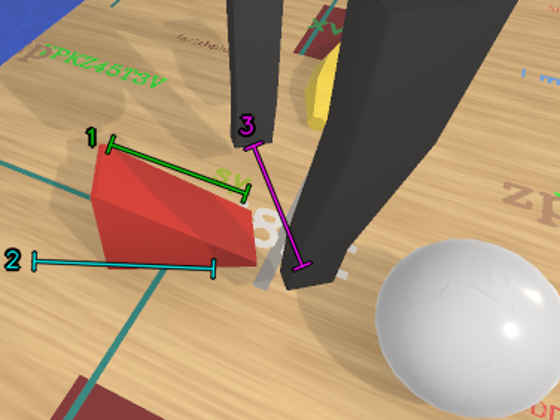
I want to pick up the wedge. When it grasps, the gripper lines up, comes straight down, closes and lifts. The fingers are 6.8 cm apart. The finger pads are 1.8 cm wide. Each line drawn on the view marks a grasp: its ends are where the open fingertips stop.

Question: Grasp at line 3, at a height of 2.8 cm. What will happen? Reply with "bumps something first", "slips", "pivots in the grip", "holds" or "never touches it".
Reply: never touches it
